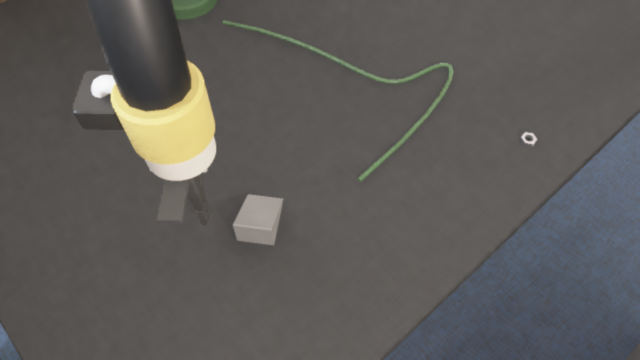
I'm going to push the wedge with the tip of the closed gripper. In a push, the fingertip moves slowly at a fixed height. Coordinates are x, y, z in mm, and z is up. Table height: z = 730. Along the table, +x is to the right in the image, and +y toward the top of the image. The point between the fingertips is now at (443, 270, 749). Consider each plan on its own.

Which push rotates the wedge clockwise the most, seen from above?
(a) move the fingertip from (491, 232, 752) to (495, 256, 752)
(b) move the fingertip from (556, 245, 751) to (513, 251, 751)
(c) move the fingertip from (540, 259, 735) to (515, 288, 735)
(b)

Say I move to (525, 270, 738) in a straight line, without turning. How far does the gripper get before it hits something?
About 31 mm

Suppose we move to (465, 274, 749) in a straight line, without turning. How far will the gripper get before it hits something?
All the way

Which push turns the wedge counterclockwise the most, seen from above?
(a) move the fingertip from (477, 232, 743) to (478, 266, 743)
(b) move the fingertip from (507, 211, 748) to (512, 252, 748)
(b)
